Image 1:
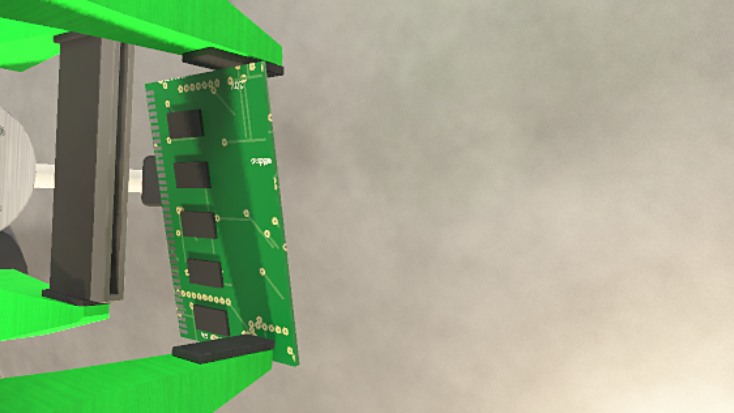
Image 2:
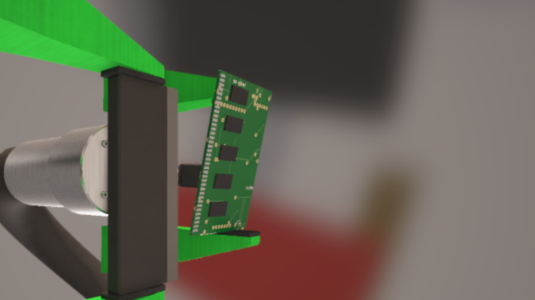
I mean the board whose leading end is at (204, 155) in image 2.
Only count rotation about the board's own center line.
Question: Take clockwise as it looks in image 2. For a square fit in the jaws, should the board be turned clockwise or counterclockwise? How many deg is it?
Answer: 12° counterclockwise

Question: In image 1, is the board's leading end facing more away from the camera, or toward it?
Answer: away

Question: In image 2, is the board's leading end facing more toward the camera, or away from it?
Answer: toward

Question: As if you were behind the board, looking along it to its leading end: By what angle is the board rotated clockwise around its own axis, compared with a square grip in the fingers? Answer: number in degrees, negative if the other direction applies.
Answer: -12
